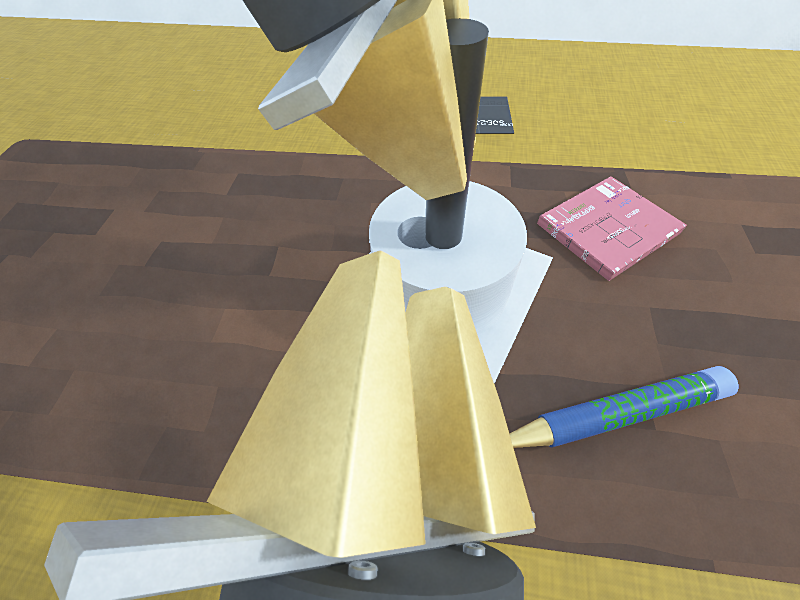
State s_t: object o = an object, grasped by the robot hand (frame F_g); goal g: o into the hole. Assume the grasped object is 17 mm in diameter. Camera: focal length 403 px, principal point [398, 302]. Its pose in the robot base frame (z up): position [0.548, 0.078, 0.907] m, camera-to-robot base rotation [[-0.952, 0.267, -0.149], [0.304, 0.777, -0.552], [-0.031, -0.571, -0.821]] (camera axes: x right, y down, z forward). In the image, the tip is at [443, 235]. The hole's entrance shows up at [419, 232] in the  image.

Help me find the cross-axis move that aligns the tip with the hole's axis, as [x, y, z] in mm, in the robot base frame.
[9.3, -6.8, 0.0]
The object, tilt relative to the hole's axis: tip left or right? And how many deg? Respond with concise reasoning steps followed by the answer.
Tip at [443, 235]
50 mm back along its center line: [450, 137]
If it were straight, that would be at [452, 136]
The difference has a component of 1.3 px left
At about 2.8 px/mm, that's 1.3 / 2.8 = 0.5 mm
Its rear end leans asin(0.5 / 50) = 1° that way, so its tip points right
Answer: 1° right
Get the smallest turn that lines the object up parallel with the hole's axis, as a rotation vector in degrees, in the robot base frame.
[1, -1, 0]
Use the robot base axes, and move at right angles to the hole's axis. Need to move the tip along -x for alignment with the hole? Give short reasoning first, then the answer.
Move right ≈ -11.2 mm, along [-0.92, 0.38, 0.00]
Move farther from the camera ≈ 2.7 mm, along [-0.38, -0.92, 0.00]
x: -11.2 × -0.92 + 2.7 × -0.38 = 9.3 mm
Answer: No
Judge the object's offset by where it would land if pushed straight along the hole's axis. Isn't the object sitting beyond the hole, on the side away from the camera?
No
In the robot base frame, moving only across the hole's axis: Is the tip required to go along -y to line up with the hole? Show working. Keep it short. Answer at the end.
Move right ≈ -11.2 mm, along [-0.92, 0.38, 0.00]
Move farther from the camera ≈ 2.7 mm, along [-0.38, -0.92, 0.00]
y: -11.2 × 0.38 + 2.7 × -0.92 = -6.7 mm
Answer: Yes
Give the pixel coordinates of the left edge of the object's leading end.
[425, 234]
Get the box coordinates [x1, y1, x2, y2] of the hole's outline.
[397, 216, 441, 248]
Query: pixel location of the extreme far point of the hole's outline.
[420, 216]
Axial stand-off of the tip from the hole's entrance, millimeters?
1.3 mm
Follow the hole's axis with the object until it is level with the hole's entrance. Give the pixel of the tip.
[443, 237]
